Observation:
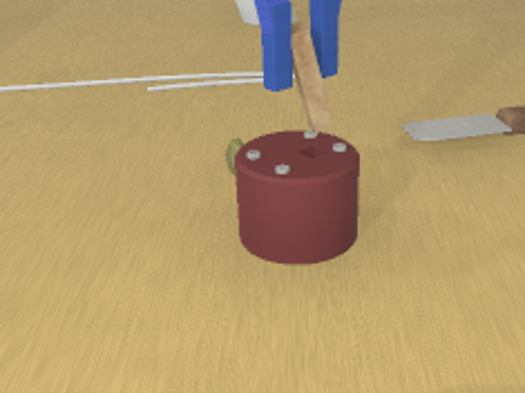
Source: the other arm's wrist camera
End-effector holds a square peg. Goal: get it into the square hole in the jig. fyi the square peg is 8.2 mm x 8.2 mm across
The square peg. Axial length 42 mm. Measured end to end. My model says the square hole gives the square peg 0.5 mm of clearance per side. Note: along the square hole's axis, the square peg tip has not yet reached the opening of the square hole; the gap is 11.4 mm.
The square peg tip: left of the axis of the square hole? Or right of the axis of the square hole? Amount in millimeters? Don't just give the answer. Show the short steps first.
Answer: Leading end at (321, 125), square hole at (312, 151)
Gap along the axis ≈ 11.4 mm
Pushed straight in, it lands at (321, 151)
Its miss has a component of 8.9 px right
Scale that way ≈ 2.47 px/mm
Offset = 8.9 / 2.47 = 3.6 mm
Answer: Right, 3.6 mm
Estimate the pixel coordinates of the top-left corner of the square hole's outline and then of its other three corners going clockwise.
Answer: (296, 151), (313, 145), (328, 152), (311, 158)
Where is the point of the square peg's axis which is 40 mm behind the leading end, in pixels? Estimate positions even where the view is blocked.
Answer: (296, 33)
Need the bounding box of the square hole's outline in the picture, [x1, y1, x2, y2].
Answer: [296, 145, 328, 158]
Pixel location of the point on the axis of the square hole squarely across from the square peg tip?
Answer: (312, 125)
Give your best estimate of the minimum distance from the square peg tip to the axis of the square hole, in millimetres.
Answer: 3.6 mm
